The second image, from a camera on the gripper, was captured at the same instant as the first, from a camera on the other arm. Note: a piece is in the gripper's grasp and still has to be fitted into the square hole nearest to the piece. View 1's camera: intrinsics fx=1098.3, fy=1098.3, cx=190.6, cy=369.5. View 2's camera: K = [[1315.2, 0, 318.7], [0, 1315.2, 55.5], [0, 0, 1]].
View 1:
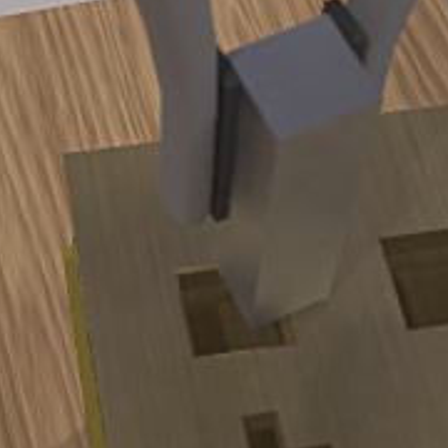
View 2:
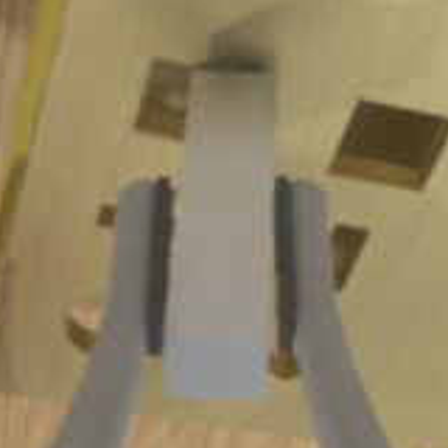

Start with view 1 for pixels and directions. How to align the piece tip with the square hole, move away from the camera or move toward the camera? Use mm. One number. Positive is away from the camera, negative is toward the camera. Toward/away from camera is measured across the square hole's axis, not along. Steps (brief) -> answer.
View 1: leading end at (269, 278), square hole at (234, 306)
View 2: leading end at (235, 102), square hole at (191, 106)
Let g be the gap along the axis, d the offset away from view 1's camera, and s the offset to the right in view 1
s ≈ 4.0 mm
In view 1 it looks 4.0 mm out along the axis: 0.52 g + 0.85 d - 0.02 s = 4.0
In view 2 it looks -0.7 mm out along the axis: 0.65 g - 0.65 d + 0.39 s = -0.7
Solving: g = 0.8 mm, d = 4.3 mm
Final answer: -4.3

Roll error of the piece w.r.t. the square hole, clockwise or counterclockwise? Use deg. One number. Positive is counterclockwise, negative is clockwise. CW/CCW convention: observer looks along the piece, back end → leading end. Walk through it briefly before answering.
Across its leading end, its midline runs from (231, 294) to (307, 262)
Matched to the square hole, that would run from (227, 285) to (311, 271)
So it's rolled about 15° counterclockwise
Final answer: 15

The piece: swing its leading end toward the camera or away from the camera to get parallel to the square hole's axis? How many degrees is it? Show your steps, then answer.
Leading end at (269, 278)
30 mm back along its center line: (292, 140)
If it were straight, that would be at (295, 118)
The difference has a component of 21.3 px toward the camera
At about 7.64 px/mm, that's 21.3 / 7.64 = 2.8 mm
Its back end leans asin(2.8 / 30) = 5° that way, so its leading end points away from the camera
Final answer: toward, 5°
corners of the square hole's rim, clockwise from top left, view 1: (176, 272), (271, 258), (293, 341), (194, 356)
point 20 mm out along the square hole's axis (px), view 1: (244, 210)
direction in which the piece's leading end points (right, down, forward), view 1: [-0.01, 0.39, 0.92]
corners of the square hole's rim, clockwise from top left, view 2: (155, 60), (250, 80), (225, 149), (133, 131)
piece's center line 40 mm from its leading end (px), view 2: (216, 368)
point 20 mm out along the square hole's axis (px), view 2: (187, 217)
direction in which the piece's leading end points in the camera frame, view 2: [0.00, -0.68, 0.73]
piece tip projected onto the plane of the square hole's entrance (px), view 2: (235, 98)
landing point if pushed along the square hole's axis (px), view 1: (269, 282)
